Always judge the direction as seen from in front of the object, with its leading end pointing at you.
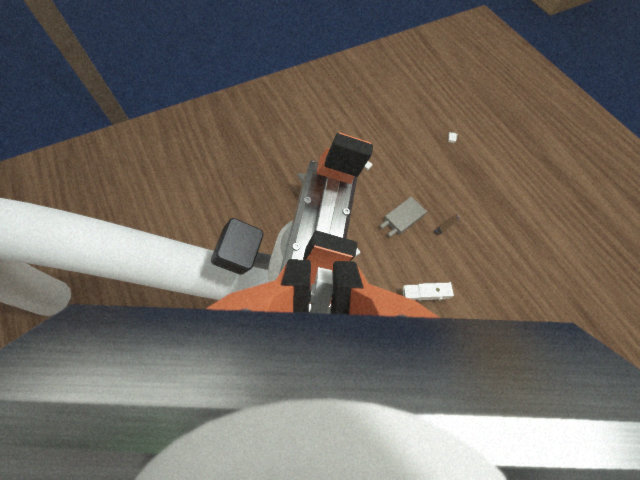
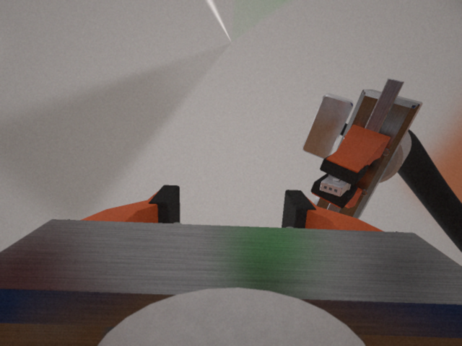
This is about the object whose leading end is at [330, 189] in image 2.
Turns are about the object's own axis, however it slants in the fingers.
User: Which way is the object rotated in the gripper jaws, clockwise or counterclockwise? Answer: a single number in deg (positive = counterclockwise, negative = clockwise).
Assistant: 10
